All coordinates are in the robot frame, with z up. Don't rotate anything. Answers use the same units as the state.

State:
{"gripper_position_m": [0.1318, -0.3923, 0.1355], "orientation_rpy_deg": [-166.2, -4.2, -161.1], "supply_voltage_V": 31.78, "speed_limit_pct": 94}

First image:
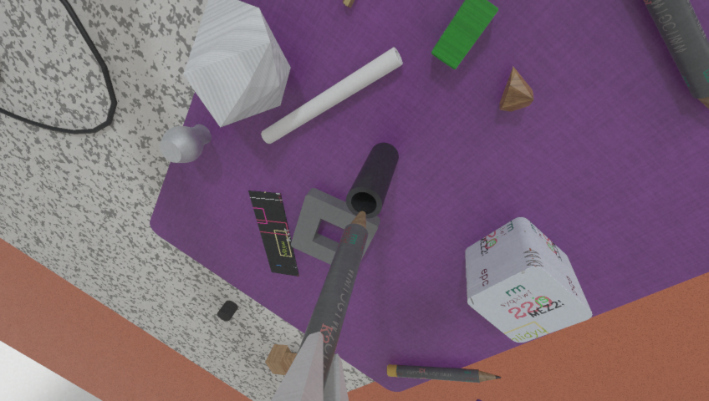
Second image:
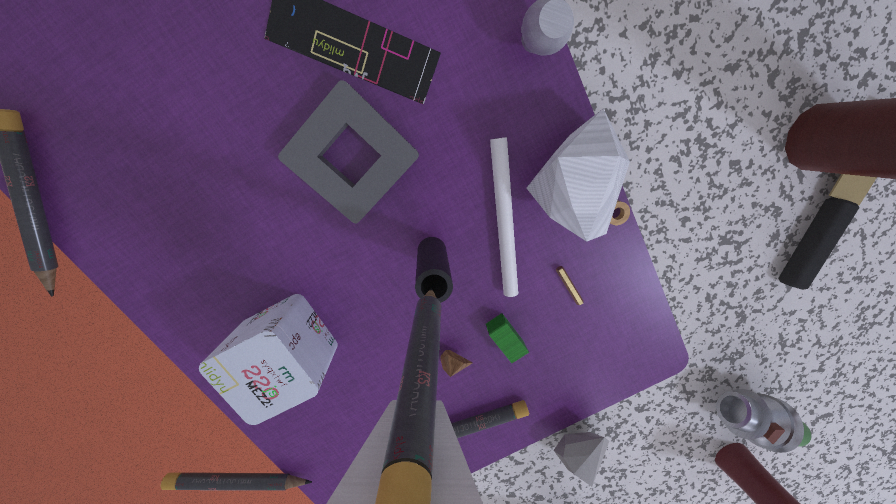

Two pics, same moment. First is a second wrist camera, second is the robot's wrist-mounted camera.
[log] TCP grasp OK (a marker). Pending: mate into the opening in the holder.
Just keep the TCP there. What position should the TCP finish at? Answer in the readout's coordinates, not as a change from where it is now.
[0.1318, -0.3923, 0.1355]

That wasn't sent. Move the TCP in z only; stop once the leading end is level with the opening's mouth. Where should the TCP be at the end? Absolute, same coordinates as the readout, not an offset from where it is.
[0.1318, -0.3923, 0.1331]
